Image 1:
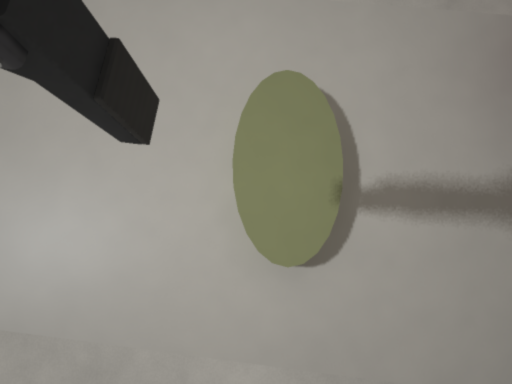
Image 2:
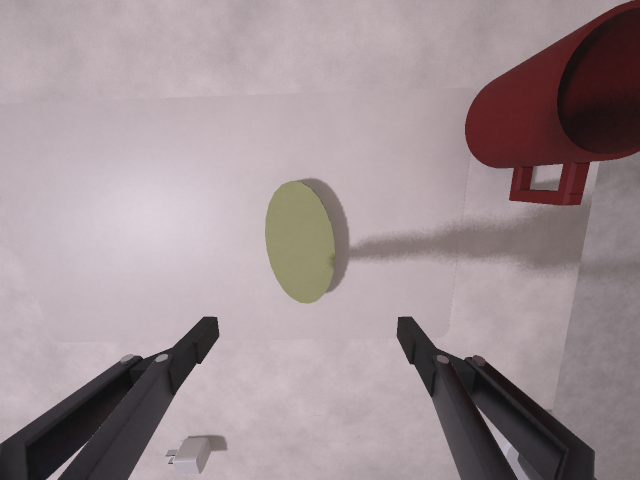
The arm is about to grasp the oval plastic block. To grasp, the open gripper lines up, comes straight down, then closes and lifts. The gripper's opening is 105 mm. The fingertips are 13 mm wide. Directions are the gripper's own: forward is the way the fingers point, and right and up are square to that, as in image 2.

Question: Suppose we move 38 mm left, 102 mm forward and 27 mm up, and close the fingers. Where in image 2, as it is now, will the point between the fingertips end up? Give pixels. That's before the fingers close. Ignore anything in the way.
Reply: [275, 240]

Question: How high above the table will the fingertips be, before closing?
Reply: 5 mm

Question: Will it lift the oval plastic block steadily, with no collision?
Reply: No.

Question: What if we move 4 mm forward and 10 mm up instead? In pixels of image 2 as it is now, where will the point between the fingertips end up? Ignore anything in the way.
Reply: [307, 307]

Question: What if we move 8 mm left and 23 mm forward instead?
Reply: [298, 306]
